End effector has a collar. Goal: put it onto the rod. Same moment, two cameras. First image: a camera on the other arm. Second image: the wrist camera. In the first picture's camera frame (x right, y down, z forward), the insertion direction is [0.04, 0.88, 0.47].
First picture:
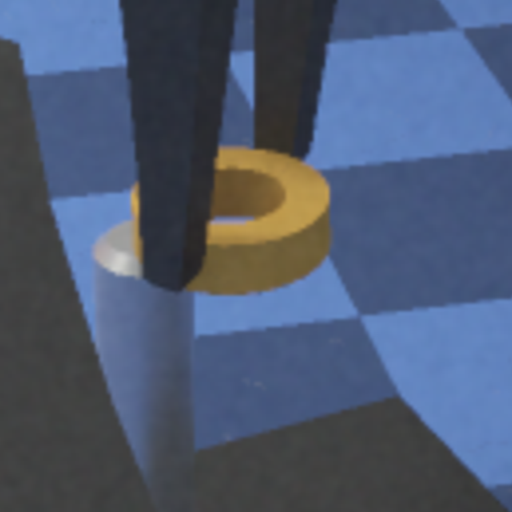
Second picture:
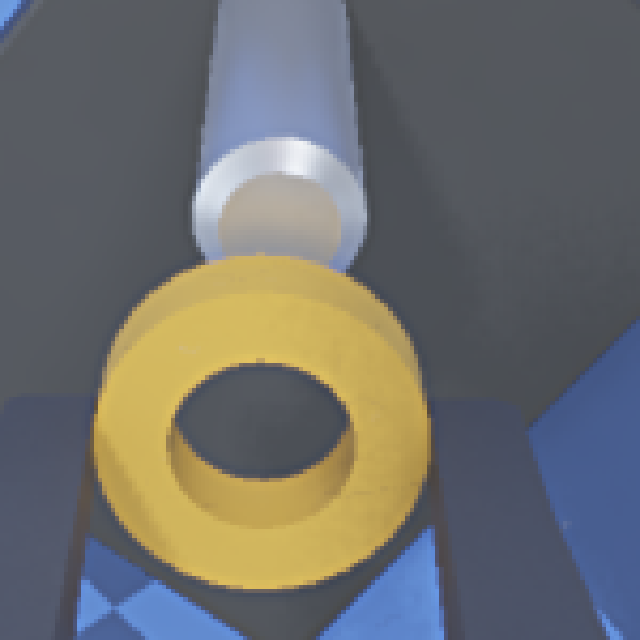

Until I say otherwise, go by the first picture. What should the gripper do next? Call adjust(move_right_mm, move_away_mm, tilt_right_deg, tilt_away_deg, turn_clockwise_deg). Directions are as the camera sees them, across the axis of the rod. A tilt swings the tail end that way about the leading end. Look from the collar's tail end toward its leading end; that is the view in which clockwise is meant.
adjust(-11.5, 7.0, 2, -1, 0)
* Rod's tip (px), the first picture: (143, 237)
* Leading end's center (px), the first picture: (231, 245)
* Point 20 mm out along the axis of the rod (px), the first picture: (141, 105)
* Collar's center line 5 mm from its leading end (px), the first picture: (230, 211)
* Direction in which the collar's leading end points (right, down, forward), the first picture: [0.07, 0.89, 0.45]
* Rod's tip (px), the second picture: (279, 229)
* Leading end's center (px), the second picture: (262, 402)
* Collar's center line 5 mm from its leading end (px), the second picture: (261, 431)
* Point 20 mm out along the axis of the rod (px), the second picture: (278, 348)
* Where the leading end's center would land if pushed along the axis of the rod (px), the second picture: (262, 382)
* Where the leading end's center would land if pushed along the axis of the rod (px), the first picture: (231, 265)

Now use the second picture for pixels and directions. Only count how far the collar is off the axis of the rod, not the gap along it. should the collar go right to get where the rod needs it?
yes

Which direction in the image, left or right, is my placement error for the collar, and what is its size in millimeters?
Left, 1.1 mm

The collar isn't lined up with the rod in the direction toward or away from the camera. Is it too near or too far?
Too far

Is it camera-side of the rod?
No.

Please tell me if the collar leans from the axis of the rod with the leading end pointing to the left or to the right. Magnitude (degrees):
0°

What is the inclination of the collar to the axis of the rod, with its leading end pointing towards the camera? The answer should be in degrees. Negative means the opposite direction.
-2
